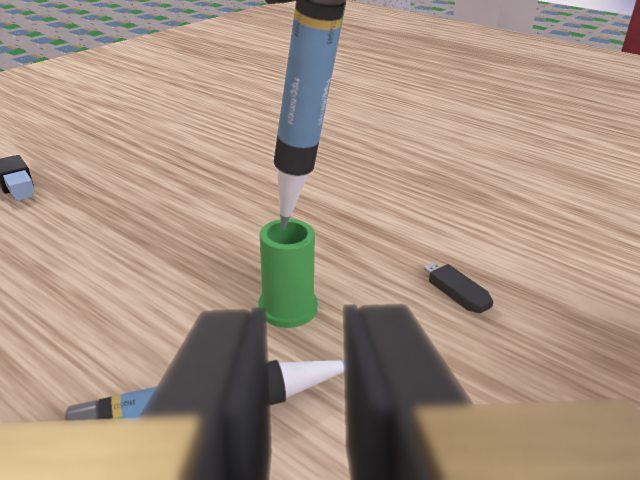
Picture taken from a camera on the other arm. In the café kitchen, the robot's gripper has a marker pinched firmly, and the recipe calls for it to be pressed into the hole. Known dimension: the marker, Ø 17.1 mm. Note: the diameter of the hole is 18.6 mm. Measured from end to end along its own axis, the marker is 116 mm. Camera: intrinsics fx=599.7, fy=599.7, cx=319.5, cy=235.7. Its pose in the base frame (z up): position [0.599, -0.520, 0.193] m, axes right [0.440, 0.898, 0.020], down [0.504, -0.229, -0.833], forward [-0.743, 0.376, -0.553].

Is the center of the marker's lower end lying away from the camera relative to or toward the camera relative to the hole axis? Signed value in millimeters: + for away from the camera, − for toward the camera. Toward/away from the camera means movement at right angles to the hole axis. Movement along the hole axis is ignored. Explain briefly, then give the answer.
Bottom at (283, 228), hole at (287, 232)
Gap along the axis ≈ 0.3 mm
Pushed straight in, it lands at (283, 228)
Its miss has a component of 3.9 px away from the camera
Scale that way ≈ 1.2 px/mm
Offset = 3.9 / 1.2 = 3.2 mm
Answer: +3.2

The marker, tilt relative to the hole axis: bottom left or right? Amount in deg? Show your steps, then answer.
Bottom at (283, 228)
50 mm back along its center line: (298, 133)
If it were straight, that would be at (281, 125)
The difference has a component of 17.3 px right
At about 2.47 px/mm, that's 17.3 / 2.47 = 7.0 mm
Its upper end leans asin(7.0 / 50) = 8° that way, so its bottom points left
Answer: Left, 8 deg

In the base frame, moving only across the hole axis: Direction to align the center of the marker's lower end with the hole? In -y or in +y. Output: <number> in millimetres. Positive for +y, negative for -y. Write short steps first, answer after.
Move right ≈ 1.8 mm, along [0.39, 0.92, 0.00]
Move away from the camera ≈ -3.3 mm, along [-0.92, 0.39, 0.00]
y: 1.8 × 0.92 + -3.3 × 0.39 = 0.4 mm
Answer: +0.4

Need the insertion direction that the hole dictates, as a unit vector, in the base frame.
[0.00, 0.00, -1.00]

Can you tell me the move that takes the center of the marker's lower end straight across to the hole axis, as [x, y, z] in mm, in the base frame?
[3.7, 0.4, 0.0]

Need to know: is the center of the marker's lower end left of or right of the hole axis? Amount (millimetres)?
Left, 1.8 mm

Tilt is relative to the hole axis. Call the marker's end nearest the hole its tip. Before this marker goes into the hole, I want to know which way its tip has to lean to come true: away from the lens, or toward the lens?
Toward the lens

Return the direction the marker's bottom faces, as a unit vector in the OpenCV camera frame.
[-0.17, 0.75, 0.64]

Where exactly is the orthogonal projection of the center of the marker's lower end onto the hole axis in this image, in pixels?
(287, 232)
